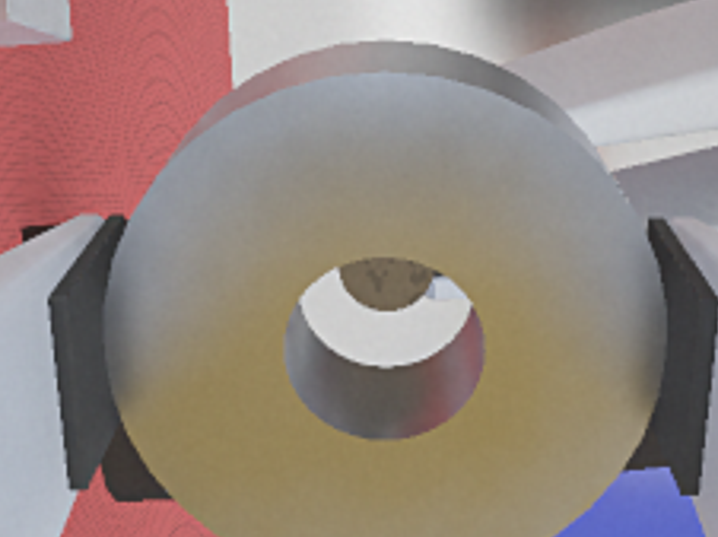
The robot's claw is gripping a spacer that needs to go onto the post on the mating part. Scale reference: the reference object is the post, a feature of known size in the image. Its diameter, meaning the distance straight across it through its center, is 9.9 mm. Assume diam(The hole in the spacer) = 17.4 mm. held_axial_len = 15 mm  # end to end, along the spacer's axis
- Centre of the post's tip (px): (386, 267)
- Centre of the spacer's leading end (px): (386, 286)
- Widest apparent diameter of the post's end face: 96 px
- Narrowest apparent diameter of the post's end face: 89 px
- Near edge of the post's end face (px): (387, 222)
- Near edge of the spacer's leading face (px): (392, 39)
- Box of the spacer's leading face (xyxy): [140, 42, 633, 497]
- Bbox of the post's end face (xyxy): [338, 222, 434, 311]
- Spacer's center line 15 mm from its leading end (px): (384, 351)
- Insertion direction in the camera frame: [0.01, -0.35, 0.94]
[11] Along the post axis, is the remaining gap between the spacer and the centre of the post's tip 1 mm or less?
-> No
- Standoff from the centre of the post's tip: 5.3 mm
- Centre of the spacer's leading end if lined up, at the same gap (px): (386, 286)
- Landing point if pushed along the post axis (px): (386, 267)
